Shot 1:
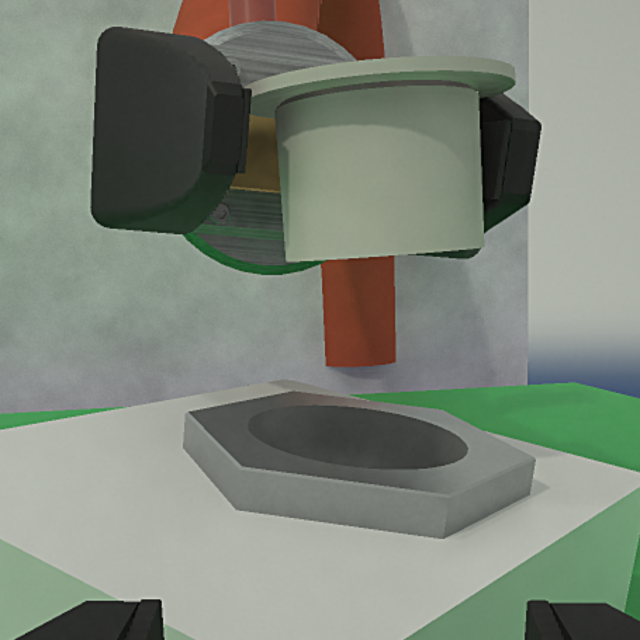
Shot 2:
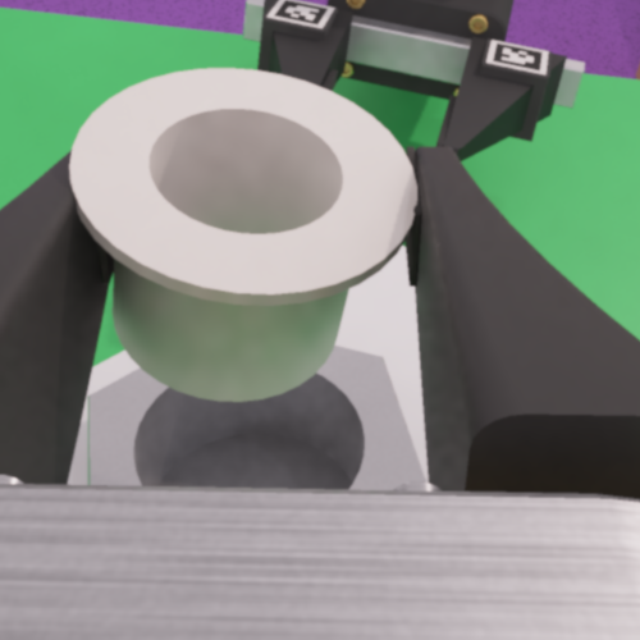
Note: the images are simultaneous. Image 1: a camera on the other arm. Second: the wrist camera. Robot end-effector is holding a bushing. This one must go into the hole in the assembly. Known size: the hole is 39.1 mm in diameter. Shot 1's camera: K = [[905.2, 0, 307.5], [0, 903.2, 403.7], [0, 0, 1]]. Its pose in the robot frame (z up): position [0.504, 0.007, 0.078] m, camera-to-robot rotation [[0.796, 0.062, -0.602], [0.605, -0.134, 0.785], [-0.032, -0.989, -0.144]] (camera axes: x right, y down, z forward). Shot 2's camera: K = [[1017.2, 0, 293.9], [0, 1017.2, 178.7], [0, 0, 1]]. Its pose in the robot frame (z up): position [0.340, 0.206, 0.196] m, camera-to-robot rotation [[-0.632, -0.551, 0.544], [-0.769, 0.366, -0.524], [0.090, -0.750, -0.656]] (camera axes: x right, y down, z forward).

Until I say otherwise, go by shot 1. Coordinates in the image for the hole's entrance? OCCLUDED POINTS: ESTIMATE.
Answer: (357, 433)
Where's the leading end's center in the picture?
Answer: (384, 254)
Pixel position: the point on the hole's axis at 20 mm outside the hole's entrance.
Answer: (370, 322)
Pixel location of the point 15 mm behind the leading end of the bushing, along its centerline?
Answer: (379, 165)
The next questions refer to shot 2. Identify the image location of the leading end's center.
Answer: (227, 309)
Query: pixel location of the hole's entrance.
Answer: (249, 439)
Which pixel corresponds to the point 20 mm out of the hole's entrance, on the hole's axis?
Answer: (244, 352)
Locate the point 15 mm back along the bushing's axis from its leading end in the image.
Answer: (237, 237)
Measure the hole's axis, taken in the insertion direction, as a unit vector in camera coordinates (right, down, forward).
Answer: [0.02, 0.83, 0.56]
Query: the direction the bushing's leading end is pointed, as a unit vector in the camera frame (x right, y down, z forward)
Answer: [-0.14, 0.76, 0.64]
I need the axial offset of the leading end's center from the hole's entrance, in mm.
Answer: 31.6
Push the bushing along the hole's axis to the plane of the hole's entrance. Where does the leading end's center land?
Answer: (237, 453)
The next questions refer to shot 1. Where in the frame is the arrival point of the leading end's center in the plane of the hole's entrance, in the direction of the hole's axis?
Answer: (363, 429)
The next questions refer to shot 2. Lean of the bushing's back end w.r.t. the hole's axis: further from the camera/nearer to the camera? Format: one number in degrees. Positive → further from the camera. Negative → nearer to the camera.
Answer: -7
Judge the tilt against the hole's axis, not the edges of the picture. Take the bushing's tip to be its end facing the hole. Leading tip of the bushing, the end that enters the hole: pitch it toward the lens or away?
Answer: Toward the lens
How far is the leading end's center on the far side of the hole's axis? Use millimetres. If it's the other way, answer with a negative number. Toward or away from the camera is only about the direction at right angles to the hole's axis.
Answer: -2.7
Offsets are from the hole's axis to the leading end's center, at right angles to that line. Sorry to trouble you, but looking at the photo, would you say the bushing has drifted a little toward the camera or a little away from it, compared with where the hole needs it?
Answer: toward
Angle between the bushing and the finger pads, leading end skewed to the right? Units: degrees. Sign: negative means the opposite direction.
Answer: -9
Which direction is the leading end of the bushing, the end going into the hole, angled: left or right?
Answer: left
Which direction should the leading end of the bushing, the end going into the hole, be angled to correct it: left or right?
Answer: right
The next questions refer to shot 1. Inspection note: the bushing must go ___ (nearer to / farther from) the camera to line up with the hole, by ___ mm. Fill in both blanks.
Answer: Nearer to, 3.4 mm
